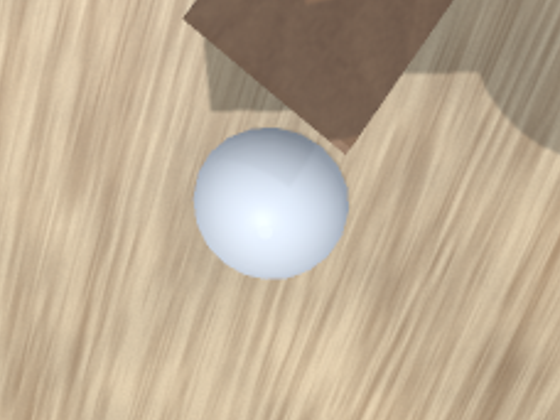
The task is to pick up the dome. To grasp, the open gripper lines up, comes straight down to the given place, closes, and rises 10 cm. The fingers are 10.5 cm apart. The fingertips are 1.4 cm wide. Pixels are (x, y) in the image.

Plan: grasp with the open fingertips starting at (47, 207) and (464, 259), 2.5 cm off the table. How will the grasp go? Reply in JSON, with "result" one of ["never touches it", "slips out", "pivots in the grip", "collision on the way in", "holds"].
{"result": "never touches it"}
